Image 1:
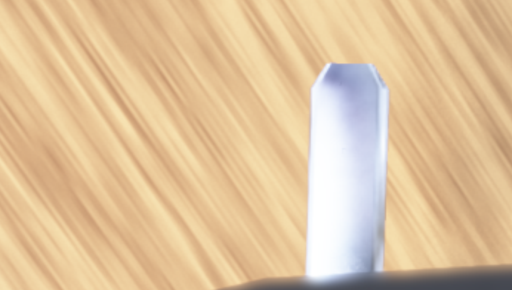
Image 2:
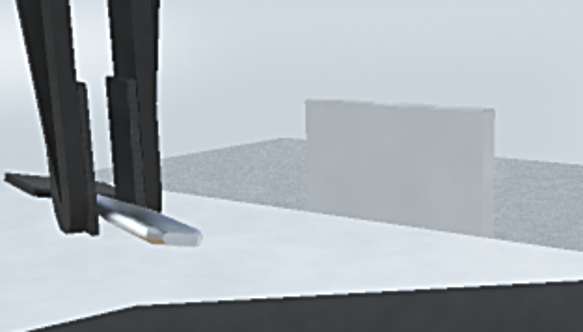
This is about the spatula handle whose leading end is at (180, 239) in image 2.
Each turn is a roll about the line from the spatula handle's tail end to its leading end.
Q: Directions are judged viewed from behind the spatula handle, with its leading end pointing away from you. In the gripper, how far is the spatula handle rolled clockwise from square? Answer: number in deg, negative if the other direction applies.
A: -11
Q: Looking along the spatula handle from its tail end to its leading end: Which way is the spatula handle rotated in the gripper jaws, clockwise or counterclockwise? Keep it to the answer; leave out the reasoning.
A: counterclockwise
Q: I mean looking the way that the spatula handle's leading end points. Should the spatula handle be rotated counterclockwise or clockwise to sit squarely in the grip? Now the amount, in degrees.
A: clockwise, 11 degrees
